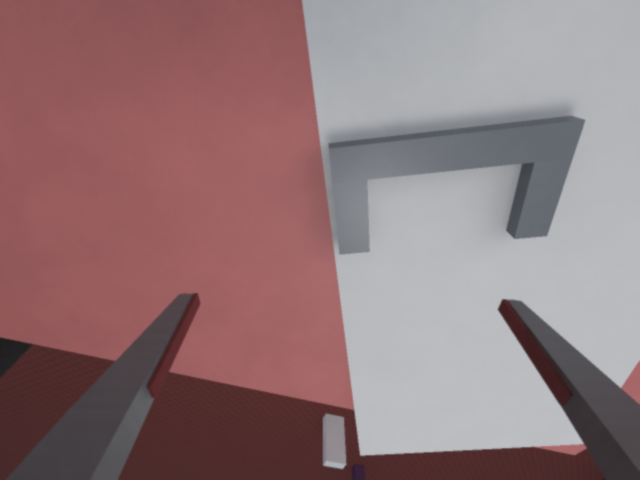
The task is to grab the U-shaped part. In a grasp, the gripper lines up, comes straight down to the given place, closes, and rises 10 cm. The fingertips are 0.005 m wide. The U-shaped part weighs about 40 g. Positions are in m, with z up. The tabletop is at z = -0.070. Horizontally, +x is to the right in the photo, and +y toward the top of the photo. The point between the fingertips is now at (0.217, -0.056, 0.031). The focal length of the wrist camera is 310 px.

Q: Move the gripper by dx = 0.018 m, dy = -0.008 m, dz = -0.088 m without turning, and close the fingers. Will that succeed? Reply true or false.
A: false

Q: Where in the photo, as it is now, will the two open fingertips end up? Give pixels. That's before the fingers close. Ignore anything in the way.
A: (287, 200) and (451, 203)

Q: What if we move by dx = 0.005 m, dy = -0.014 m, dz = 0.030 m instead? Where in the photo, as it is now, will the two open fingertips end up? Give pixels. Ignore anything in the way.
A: (191, 423) and (559, 430)

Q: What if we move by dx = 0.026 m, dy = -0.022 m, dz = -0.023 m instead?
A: (294, 299) and (520, 304)

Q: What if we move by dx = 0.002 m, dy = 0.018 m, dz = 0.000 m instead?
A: (192, 250) and (525, 257)

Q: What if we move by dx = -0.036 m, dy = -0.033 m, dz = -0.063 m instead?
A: (185, 261) and (358, 264)
